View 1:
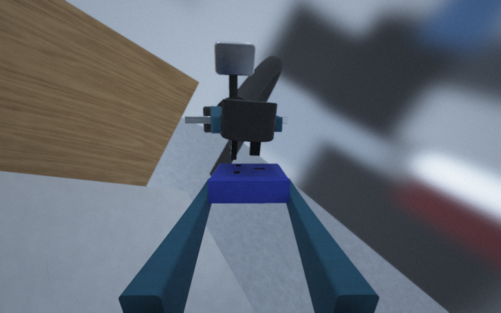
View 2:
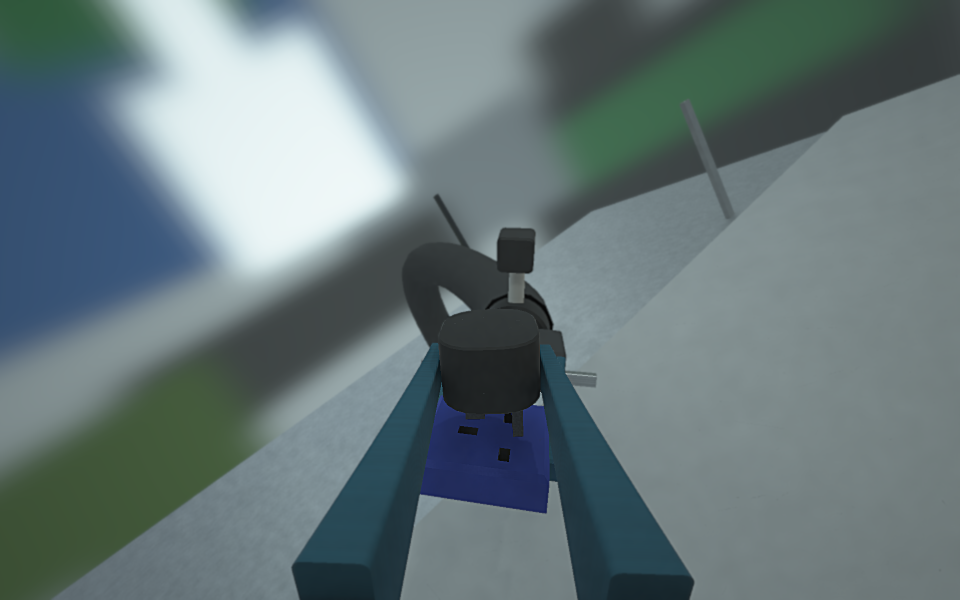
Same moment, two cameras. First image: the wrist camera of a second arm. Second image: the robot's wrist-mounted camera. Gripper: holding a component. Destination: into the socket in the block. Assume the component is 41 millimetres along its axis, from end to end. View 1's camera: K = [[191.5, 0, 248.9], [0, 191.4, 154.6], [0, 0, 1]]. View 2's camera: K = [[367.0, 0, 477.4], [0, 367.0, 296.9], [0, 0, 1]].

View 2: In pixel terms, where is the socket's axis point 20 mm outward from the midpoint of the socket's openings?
(485, 394)

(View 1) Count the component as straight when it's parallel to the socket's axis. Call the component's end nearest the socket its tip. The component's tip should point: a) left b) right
b

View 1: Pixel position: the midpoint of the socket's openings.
(249, 168)

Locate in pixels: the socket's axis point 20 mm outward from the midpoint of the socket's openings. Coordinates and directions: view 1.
(249, 143)

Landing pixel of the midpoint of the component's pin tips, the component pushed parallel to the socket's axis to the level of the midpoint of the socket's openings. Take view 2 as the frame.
(493, 436)

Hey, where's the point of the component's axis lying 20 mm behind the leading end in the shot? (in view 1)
(246, 129)

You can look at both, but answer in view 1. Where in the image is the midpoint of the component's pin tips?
(244, 154)

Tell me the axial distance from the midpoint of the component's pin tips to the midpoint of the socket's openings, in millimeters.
10.7

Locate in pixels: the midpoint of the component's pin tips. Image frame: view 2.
(493, 416)

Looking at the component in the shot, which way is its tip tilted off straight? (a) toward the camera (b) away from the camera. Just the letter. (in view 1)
b

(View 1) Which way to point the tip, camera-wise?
Toward the camera.

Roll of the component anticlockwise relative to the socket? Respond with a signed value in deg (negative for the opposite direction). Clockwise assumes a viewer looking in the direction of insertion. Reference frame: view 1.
8

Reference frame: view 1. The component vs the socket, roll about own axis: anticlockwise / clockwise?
anticlockwise

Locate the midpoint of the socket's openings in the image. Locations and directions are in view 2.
(484, 432)

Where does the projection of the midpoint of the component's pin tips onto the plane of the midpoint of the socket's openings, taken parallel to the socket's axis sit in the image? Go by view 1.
(244, 168)

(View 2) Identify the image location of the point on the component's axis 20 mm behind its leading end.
(491, 373)

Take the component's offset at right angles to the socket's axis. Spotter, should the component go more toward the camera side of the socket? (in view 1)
Yes

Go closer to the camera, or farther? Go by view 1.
Closer.

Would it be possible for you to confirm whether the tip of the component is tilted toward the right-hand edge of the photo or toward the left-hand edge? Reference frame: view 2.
It is tilted toward the right-hand edge.

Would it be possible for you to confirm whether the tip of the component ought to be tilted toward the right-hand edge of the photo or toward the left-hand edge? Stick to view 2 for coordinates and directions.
It ought to be tilted toward the left-hand edge.

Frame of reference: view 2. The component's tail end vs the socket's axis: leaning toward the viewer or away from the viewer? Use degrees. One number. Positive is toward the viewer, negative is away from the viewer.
-7
